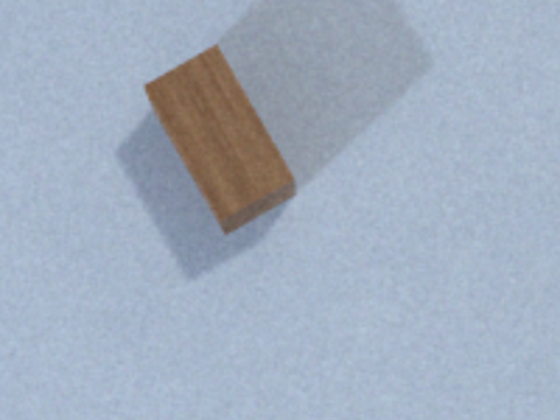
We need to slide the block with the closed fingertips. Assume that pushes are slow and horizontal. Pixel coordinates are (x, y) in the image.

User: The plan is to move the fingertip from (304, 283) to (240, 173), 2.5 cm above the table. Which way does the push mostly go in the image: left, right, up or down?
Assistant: up

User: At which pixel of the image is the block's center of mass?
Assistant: (221, 142)

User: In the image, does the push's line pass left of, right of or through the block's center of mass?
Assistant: Through it

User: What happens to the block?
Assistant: It slides along with almost no turn.
